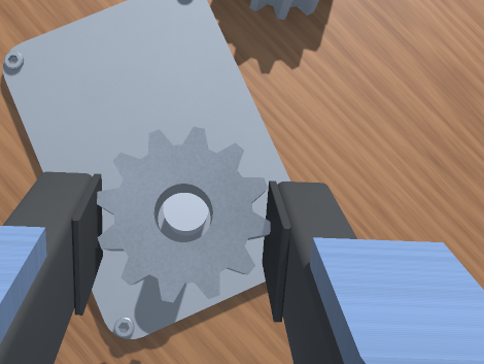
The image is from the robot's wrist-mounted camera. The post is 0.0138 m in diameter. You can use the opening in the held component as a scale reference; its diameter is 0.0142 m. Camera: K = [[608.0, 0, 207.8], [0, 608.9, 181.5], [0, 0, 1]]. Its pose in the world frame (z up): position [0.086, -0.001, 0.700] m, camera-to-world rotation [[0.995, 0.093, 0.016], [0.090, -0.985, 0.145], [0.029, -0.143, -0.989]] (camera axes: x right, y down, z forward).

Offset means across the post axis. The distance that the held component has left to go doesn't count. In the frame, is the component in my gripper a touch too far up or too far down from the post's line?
down

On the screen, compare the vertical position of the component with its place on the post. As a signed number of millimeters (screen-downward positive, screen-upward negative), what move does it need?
-4.8 mm

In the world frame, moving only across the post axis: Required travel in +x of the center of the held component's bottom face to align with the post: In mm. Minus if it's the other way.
-0.2

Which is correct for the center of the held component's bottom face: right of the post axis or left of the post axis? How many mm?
0.3 mm left

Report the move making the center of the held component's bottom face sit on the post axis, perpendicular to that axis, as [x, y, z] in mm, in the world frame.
[-0.2, 4.8, 0.0]

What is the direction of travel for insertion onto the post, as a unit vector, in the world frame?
[0.00, 0.00, -1.00]

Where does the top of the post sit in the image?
[185, 208]

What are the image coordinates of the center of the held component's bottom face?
[184, 218]

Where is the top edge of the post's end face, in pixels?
[186, 185]

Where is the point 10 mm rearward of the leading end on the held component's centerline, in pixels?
[183, 215]

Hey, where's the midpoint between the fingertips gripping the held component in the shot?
[184, 219]

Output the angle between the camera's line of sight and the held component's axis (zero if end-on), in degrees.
5

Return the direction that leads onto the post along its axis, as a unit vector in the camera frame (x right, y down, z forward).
[-0.03, 0.14, 0.99]

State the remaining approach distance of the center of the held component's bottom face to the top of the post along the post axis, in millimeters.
Can't tell exactly when looking along the axis: probably 14 to 33 mm. A look from the side would settle it.

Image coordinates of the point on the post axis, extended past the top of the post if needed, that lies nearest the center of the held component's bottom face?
[185, 200]

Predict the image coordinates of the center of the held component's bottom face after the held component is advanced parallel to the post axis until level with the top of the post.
[184, 224]

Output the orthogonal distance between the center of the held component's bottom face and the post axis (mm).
4.9
